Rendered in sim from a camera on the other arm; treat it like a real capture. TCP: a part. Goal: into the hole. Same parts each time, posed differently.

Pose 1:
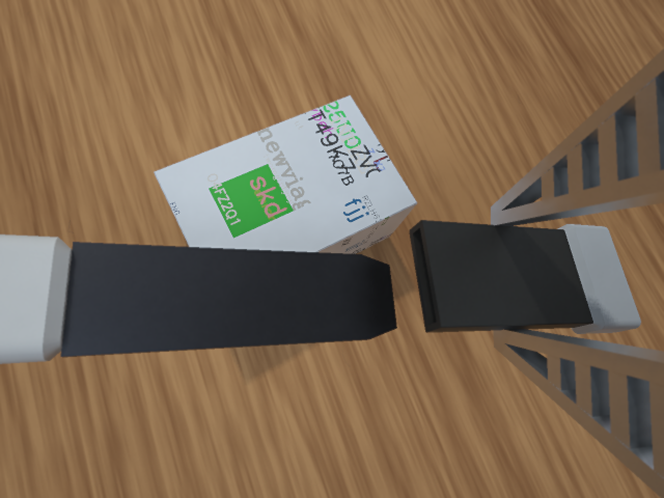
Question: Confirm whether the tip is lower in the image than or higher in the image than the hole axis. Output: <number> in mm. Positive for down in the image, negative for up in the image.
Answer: 5
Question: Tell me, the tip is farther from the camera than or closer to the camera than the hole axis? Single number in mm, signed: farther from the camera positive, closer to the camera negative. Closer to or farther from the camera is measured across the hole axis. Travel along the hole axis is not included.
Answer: 12
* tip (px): [392, 296]

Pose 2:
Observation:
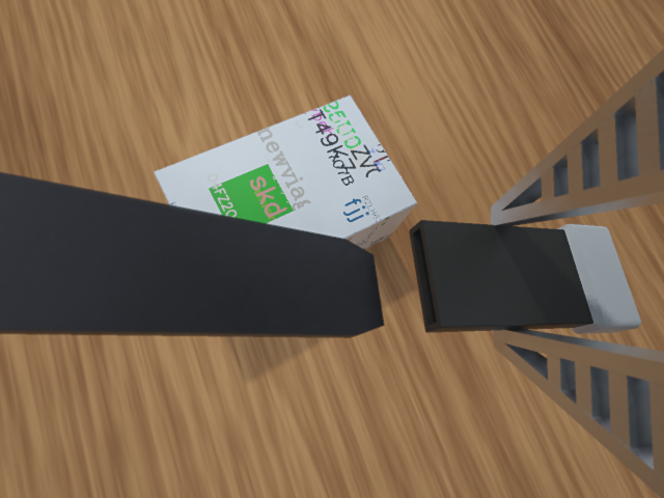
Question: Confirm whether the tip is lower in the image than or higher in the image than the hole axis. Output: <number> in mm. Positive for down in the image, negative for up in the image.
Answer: 3
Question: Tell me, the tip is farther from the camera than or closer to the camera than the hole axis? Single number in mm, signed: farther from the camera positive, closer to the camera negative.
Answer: 1
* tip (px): [377, 289]

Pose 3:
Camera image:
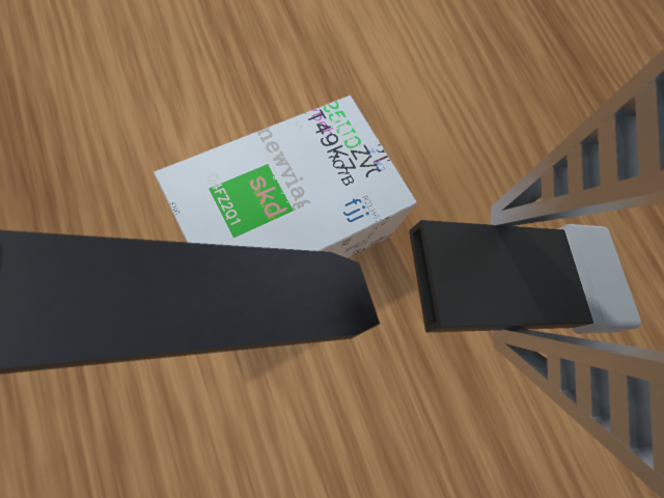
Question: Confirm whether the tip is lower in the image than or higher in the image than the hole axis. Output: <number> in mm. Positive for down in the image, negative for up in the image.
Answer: 4
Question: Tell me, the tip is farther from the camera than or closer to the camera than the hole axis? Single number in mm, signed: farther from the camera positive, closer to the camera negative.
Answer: 9
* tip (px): [367, 293]

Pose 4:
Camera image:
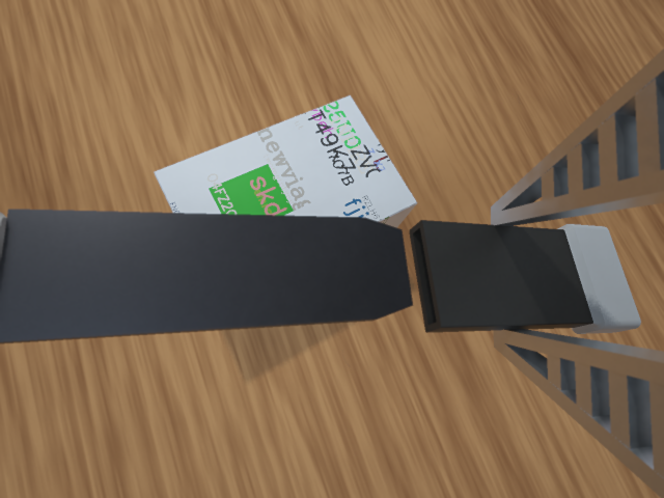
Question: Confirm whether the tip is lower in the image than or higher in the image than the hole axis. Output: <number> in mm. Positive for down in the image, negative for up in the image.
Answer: -2
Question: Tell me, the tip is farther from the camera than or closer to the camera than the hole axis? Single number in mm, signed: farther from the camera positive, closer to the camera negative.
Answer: -6
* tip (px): [406, 267]
